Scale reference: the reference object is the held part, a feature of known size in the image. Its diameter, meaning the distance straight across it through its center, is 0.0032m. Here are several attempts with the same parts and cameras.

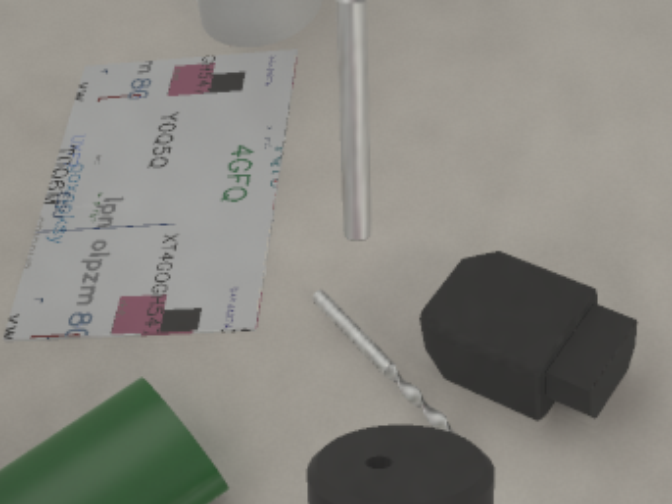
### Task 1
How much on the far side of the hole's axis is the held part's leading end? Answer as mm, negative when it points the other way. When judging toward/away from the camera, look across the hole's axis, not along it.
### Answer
+1.4
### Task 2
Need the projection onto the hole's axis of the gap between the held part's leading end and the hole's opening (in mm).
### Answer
27.7 mm

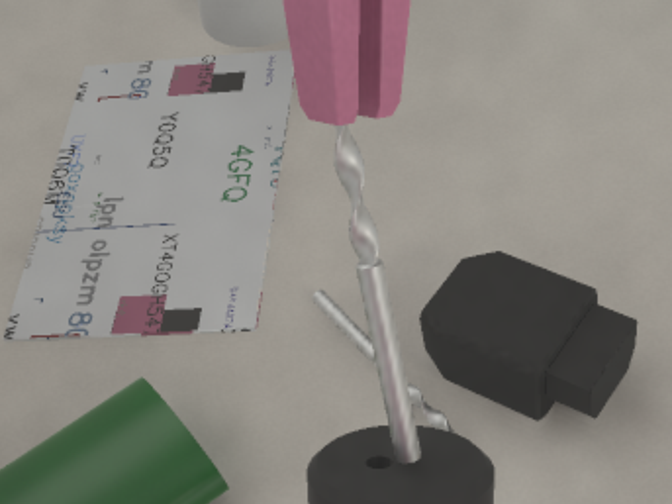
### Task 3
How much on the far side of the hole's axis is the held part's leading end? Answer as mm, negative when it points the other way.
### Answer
-1.4
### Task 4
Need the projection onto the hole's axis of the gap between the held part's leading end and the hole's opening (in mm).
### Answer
1.1 mm

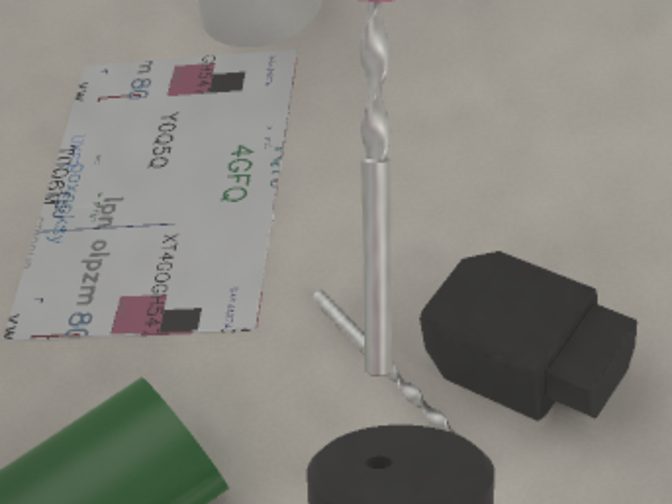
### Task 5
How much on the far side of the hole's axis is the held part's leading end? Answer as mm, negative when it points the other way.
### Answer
0.0
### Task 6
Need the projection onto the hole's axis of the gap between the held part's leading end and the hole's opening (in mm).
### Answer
11.9 mm

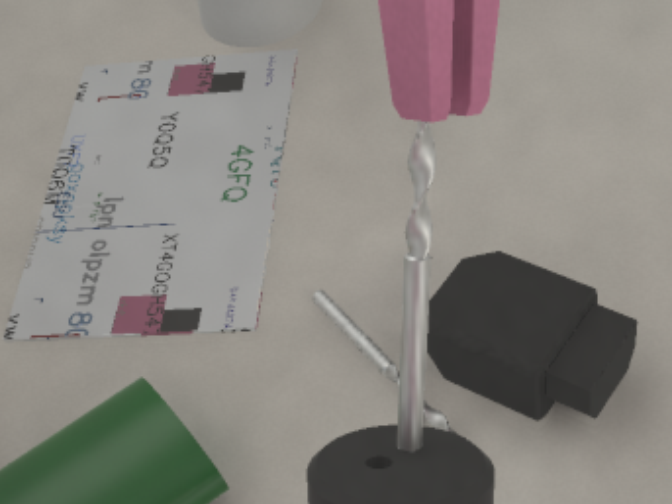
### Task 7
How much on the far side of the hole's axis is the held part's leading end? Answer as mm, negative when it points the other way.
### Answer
+3.3
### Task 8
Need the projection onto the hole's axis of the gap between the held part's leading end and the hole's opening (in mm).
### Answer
0.4 mm

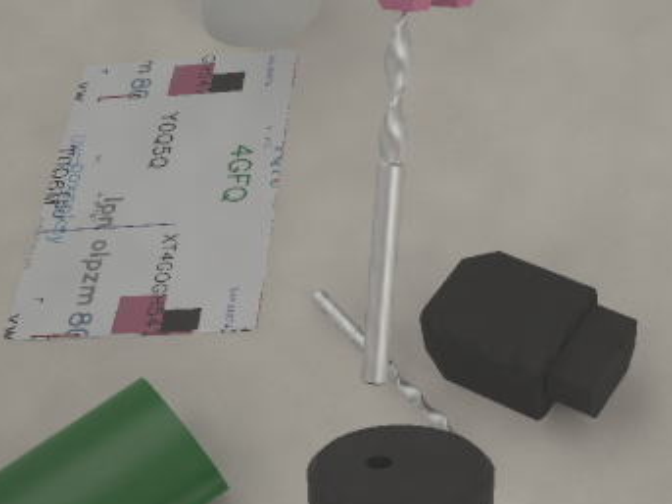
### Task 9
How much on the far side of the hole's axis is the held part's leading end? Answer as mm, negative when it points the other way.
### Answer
-0.9
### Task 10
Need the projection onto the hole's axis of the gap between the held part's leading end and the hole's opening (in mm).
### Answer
11.1 mm
